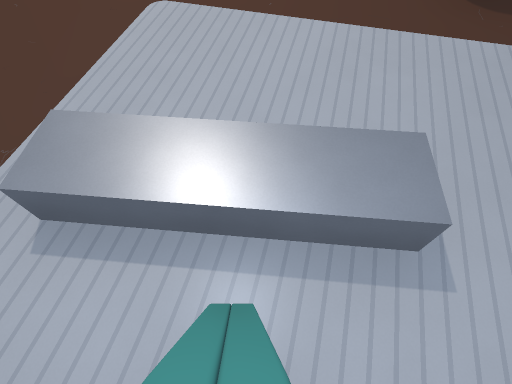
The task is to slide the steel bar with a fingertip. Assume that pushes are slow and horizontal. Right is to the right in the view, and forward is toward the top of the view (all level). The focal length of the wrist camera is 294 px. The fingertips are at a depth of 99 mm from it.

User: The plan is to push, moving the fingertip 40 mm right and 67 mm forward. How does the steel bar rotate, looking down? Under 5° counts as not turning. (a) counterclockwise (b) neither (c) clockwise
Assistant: a

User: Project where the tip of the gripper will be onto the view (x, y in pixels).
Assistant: (326, 155)

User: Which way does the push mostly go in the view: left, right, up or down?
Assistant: up

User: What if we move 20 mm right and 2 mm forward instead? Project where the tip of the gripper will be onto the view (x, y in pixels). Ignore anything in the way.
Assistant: (292, 303)
